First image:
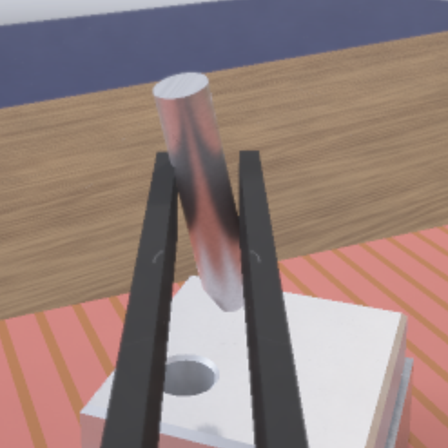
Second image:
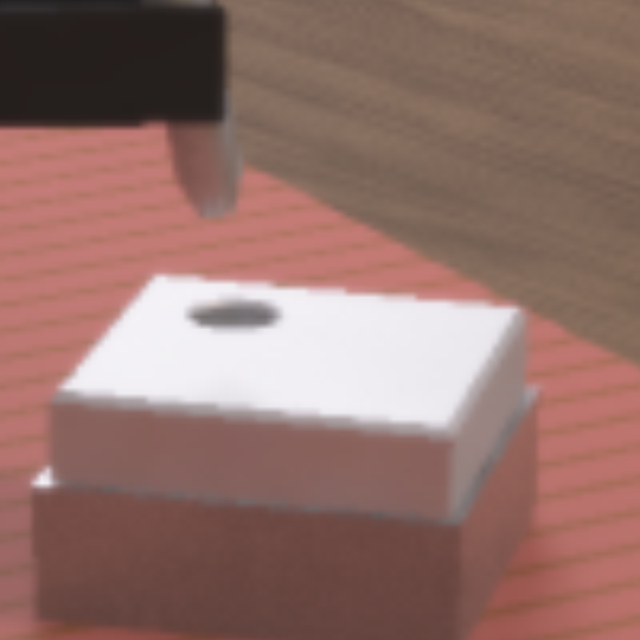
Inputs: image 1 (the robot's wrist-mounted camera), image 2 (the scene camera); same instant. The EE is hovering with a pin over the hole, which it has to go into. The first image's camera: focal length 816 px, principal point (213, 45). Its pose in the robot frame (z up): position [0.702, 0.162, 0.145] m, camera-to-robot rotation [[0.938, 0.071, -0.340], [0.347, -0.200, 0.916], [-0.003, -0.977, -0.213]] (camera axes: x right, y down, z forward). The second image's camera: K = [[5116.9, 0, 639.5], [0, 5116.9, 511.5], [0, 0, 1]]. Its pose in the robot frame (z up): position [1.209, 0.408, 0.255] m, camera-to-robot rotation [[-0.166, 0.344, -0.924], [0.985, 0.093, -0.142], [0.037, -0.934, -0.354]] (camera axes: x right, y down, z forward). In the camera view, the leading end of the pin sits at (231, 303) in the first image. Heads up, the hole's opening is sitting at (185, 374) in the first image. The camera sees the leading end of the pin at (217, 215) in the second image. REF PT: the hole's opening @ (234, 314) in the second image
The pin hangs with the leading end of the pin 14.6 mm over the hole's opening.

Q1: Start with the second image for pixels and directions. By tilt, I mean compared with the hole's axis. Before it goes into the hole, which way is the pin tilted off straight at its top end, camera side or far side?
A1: Far side
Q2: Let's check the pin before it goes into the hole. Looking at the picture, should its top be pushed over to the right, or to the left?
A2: Right
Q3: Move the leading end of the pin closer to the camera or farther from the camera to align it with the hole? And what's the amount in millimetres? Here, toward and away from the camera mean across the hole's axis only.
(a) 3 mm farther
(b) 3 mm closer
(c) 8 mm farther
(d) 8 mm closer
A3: c
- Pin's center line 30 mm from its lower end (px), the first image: (193, 140)
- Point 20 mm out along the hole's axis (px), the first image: (183, 263)
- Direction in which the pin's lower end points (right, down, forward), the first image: [0.19, 0.91, 0.37]
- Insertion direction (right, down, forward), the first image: [0.00, 0.98, 0.21]
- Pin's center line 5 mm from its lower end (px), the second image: (209, 172)
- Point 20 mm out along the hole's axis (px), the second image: (235, 150)
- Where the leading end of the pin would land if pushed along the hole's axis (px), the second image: (216, 336)
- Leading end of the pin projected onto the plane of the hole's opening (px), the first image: (231, 385)
